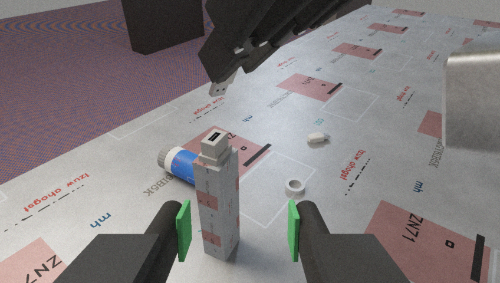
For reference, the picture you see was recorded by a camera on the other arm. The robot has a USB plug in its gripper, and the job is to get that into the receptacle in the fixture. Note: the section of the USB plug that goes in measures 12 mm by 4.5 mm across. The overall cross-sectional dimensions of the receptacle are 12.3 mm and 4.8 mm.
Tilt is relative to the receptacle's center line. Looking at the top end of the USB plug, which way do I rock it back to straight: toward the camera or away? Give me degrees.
Away from the camera, 11°
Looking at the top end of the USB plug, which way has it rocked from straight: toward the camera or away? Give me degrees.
Toward the camera, 11°
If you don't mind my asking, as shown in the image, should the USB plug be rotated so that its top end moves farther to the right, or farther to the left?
Its top end should move 19° farther to the left.
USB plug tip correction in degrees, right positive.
19
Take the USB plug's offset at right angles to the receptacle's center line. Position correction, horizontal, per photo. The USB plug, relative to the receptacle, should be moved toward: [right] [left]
Left
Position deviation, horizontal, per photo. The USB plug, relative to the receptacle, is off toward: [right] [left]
Right
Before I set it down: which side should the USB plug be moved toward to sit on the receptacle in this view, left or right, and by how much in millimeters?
Left, 3.8 millimeters
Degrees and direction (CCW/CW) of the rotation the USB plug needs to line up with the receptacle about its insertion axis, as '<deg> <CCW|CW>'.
22 CCW
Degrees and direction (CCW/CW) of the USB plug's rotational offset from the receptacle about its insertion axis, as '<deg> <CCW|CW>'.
22 CW
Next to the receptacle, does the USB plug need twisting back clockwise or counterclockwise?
counterclockwise
